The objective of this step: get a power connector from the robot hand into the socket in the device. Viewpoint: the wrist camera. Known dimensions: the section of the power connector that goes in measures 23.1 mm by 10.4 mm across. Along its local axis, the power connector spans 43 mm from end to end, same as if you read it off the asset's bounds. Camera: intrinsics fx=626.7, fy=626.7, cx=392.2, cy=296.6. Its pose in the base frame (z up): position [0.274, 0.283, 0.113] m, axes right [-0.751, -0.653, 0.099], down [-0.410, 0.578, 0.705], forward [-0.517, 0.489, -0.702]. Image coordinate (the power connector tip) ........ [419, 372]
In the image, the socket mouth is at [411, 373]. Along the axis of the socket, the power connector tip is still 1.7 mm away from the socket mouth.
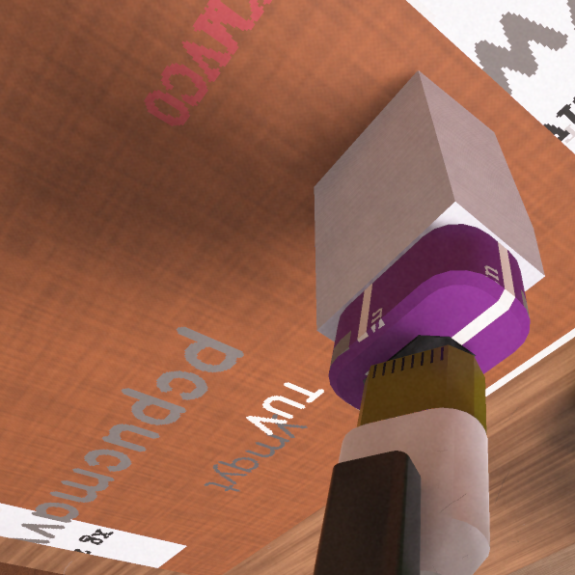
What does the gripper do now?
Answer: Tilt the power connector's back end 3 degrees to the right, pivoting on its tip. Roll it 24 degrees anticlockwise, as seen from its back end. Shift the power connector 1.6 mm to the left and 1.8 mm further from the camera. Then push it straight in.
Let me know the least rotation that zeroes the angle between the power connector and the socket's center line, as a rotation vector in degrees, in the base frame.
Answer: [2, -1, 0]
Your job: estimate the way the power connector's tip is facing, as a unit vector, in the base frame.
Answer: [-0.22, -0.04, -0.97]
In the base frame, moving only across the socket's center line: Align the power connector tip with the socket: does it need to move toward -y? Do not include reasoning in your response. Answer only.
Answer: No
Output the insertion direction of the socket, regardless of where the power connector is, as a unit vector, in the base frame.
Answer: [-0.20, 0.00, -0.98]
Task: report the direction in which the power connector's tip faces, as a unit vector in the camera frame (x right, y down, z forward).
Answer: [0.10, -0.62, 0.78]
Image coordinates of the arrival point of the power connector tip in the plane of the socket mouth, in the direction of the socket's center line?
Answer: [419, 366]
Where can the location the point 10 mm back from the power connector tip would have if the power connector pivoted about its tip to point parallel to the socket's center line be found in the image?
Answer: [418, 411]
